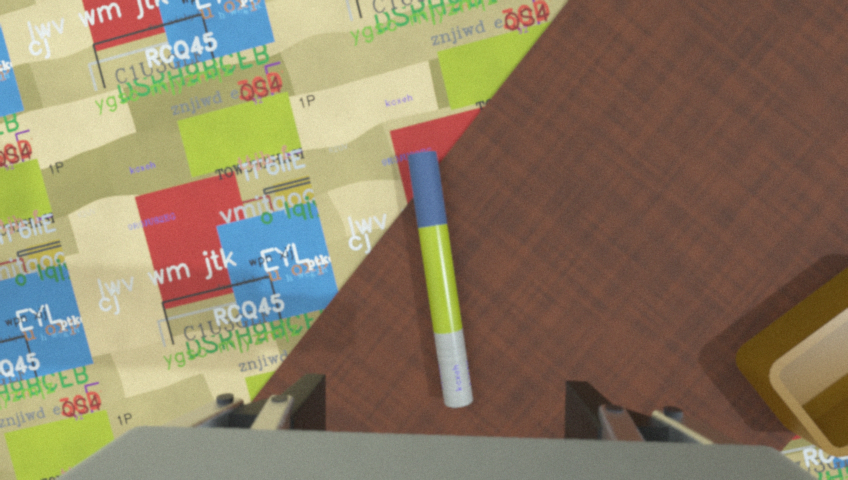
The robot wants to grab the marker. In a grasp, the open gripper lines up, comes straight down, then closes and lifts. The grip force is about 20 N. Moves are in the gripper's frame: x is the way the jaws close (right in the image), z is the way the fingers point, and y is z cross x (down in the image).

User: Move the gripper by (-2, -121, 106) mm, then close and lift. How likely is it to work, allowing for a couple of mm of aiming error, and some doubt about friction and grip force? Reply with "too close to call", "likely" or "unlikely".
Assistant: unlikely
